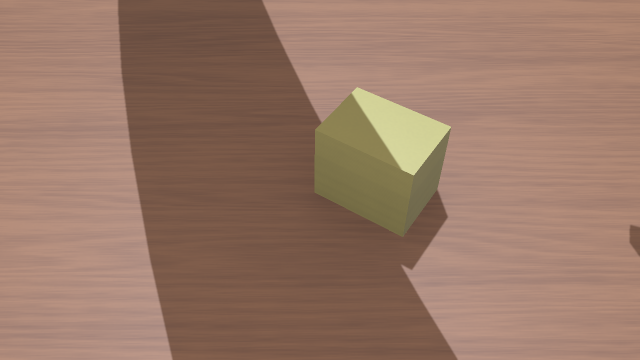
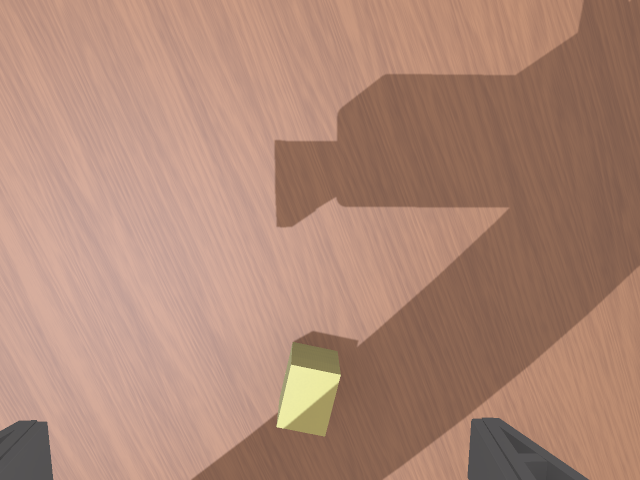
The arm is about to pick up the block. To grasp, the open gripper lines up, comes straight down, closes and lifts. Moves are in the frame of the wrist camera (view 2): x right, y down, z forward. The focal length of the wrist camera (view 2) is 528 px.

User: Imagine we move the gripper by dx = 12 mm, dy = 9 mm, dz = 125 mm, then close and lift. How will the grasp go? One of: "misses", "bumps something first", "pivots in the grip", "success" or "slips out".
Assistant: success

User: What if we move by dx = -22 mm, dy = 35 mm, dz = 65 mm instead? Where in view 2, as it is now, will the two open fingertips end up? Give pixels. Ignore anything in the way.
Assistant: [83, 477] and [353, 475]

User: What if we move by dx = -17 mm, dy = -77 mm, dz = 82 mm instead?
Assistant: [116, 158] and [363, 159]

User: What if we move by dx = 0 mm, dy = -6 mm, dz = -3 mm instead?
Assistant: [45, 425] and [472, 423]
